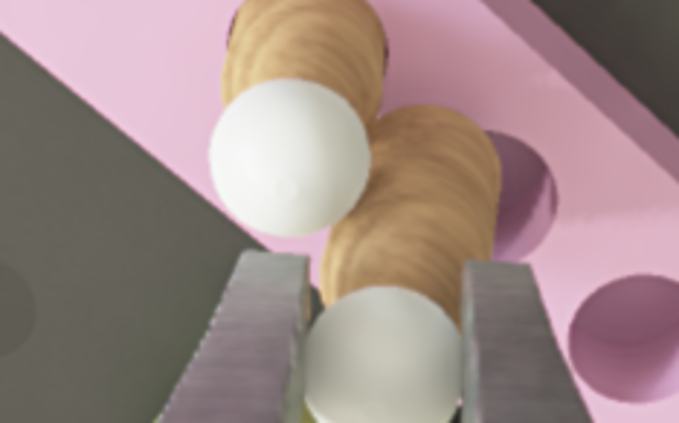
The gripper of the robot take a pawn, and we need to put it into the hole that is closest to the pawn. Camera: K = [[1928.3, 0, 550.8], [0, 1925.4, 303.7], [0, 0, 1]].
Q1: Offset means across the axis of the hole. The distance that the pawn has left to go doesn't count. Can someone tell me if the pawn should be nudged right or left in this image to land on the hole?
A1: It should be nudged right.
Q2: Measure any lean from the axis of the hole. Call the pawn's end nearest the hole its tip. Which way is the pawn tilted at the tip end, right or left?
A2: Right
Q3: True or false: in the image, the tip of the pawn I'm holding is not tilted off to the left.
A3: True
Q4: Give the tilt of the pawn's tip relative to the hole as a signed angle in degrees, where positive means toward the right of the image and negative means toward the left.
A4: +5°
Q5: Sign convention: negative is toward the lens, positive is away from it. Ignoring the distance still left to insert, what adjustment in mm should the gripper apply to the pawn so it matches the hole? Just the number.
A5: 4
